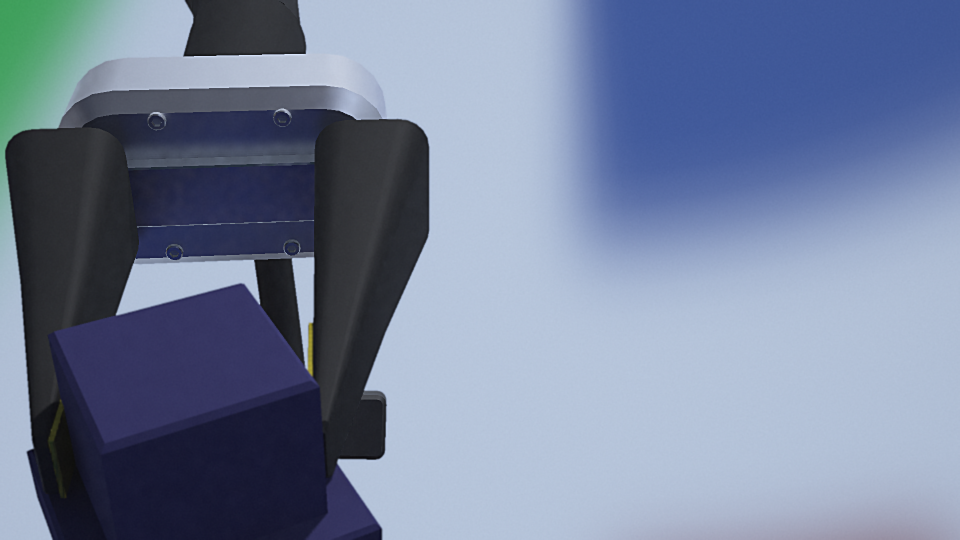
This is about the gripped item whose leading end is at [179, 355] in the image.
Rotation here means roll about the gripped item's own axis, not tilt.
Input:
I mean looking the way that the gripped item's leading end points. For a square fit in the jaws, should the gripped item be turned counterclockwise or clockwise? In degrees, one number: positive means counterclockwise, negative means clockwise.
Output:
23
